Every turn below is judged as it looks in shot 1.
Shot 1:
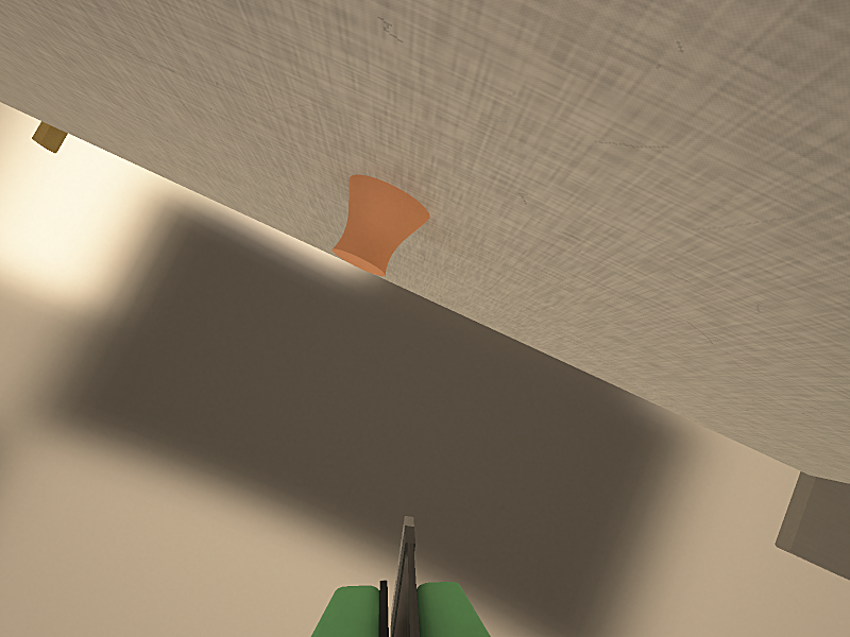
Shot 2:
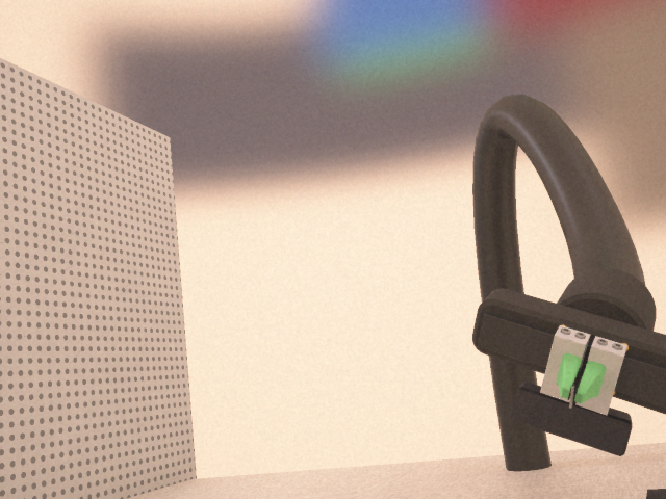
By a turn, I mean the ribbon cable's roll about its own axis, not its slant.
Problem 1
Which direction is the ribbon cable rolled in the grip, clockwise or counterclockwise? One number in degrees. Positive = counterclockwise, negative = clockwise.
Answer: -10
